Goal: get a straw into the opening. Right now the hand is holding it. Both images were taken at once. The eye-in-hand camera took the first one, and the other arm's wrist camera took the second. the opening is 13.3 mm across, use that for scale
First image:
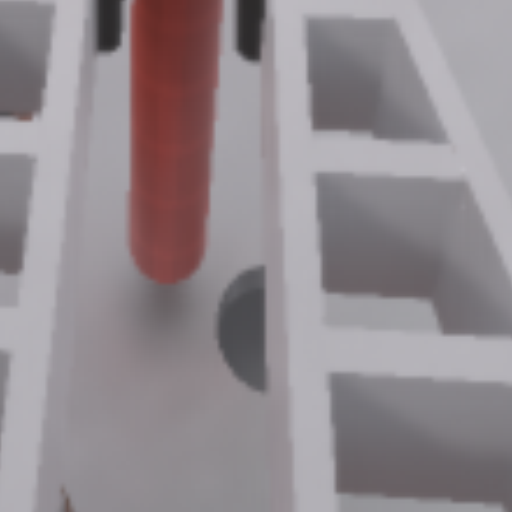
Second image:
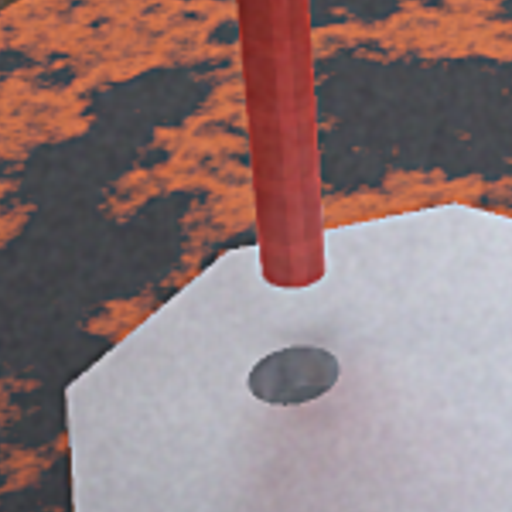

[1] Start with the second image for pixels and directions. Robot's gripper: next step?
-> Tilt the straw's tail end 7° to the left, pivoting on its lower end. Shift the straw 3.3 mm to the left and 13.6 mm toward the viewer. Then slide it straight in.

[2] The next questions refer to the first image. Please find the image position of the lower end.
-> (167, 241)

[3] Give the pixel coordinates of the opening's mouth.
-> (271, 327)

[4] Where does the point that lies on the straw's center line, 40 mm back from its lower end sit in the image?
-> (176, 36)

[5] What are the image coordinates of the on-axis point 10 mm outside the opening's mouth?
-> (276, 296)

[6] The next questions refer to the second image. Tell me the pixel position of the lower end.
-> (293, 270)

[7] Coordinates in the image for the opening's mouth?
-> (293, 375)

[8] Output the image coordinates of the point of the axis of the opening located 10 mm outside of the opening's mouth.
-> (281, 320)

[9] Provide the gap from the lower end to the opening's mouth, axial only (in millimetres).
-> 8.4 mm

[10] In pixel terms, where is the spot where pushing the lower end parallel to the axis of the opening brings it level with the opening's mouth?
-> (303, 315)

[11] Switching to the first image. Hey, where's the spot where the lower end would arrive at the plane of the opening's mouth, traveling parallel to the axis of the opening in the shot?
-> (166, 268)

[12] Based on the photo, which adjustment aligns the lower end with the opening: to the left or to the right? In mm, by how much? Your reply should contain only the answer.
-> Right, 13.3 mm

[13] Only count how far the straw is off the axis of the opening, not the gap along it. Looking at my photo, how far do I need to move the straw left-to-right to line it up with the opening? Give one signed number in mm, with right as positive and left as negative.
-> +13.3 mm
